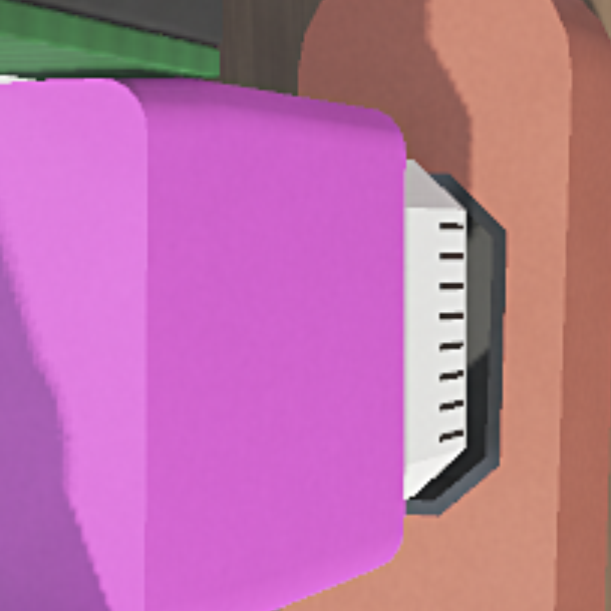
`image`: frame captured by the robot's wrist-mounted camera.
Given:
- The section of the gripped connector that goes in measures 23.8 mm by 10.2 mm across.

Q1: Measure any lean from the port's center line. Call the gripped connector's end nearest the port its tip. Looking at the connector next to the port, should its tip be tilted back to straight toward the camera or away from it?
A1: Its tip should be tilted back away from the camera.
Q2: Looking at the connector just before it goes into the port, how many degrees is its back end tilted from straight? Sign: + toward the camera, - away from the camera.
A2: -3°
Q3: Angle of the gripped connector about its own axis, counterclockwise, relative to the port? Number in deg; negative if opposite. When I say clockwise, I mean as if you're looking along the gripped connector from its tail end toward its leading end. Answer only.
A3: 2
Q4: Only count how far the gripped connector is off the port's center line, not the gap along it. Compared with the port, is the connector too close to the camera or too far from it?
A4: Too close
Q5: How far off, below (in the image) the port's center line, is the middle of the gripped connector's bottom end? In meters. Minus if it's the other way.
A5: -0.0015
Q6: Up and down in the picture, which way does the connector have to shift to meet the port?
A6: Down
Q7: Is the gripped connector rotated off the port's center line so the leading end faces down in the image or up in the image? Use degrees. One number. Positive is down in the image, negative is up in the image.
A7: 1
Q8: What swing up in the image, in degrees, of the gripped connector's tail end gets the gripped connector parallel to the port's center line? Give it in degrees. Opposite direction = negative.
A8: -1
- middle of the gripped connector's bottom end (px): (401, 327)
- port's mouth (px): (425, 344)
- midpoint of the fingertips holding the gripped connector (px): (134, 357)
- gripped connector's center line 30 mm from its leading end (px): (112, 359)
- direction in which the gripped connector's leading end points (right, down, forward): [0.32, 0.01, 0.95]
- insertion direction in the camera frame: [0.26, 0.00, 0.96]
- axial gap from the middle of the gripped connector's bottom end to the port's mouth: 0.0096 m
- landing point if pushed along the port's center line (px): (457, 319)
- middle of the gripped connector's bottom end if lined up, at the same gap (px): (367, 354)
